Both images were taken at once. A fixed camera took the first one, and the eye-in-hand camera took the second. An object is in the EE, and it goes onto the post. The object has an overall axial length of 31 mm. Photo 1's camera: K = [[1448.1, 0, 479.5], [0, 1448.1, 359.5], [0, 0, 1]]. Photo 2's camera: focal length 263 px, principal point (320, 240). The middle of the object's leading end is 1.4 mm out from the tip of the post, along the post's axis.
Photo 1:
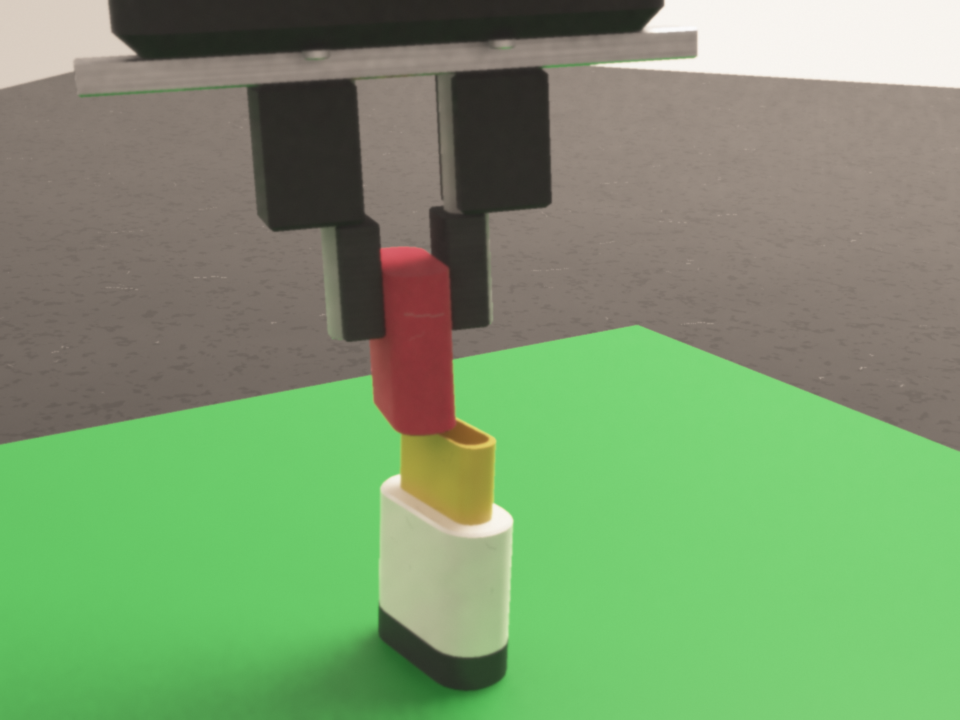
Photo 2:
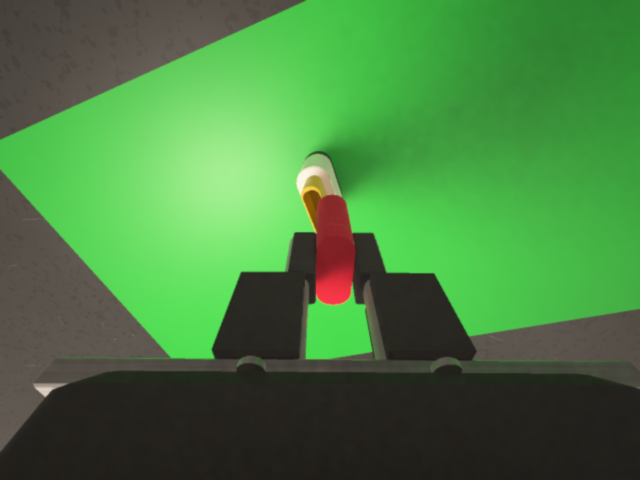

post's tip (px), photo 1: (447, 426)
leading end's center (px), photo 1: (413, 413)
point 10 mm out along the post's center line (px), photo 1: (448, 378)
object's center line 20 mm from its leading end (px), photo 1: (408, 316)
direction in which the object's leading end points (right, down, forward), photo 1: [0.04, 0.96, 0.27]
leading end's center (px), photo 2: (331, 226)
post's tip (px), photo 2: (318, 214)
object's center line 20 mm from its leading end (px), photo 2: (333, 253)
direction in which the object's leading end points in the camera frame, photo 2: [0.00, -0.56, 0.83]
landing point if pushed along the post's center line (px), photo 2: (331, 224)
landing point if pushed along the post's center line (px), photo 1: (413, 420)

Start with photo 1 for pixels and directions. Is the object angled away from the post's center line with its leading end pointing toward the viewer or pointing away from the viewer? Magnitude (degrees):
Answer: toward, 3.1°

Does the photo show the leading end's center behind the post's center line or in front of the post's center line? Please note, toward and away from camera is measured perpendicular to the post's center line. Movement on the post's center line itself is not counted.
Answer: behind

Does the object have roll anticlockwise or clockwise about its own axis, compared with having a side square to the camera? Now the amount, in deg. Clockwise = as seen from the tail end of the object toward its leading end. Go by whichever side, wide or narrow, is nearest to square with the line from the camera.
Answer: anticlockwise, 12.5°

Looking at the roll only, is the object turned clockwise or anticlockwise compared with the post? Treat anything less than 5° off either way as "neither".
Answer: clockwise

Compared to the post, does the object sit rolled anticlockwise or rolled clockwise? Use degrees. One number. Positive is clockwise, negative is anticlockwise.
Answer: 20.4

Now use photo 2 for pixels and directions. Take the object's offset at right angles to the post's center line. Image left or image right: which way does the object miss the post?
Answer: Image right

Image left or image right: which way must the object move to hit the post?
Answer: Image left
